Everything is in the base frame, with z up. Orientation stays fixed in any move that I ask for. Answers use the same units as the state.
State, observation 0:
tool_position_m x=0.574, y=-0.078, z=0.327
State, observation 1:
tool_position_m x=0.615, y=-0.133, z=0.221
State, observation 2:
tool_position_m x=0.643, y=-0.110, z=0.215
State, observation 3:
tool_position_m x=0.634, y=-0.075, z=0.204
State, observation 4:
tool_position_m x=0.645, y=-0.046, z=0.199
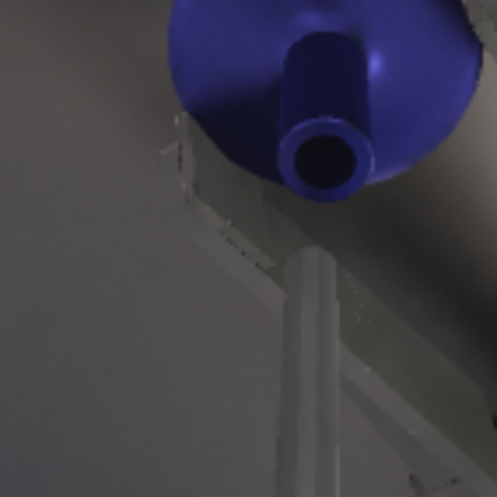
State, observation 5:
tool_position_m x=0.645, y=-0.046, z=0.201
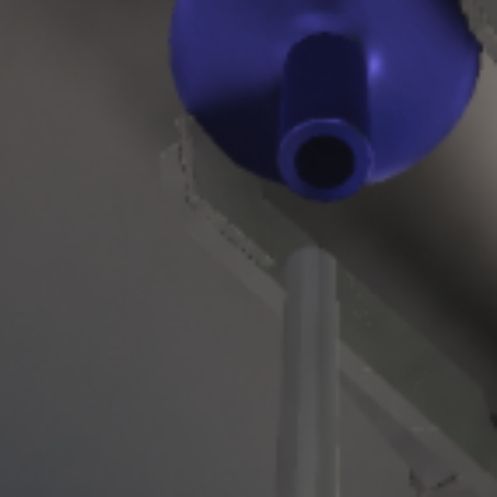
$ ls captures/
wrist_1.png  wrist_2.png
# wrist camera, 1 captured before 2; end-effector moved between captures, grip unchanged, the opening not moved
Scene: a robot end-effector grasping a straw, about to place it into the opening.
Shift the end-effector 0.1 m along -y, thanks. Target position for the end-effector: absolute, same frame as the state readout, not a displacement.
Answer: x=0.645, y=-0.146, z=0.201
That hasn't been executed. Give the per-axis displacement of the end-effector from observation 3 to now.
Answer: x=0.011, y=0.029, z=-0.003
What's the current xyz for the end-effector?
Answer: x=0.645, y=-0.046, z=0.201
